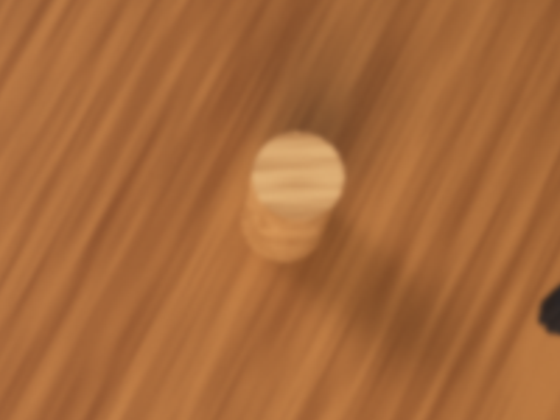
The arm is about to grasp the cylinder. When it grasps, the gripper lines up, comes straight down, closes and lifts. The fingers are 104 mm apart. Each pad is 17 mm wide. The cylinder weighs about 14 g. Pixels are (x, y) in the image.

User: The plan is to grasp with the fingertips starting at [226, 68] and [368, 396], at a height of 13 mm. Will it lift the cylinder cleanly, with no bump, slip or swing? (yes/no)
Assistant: yes
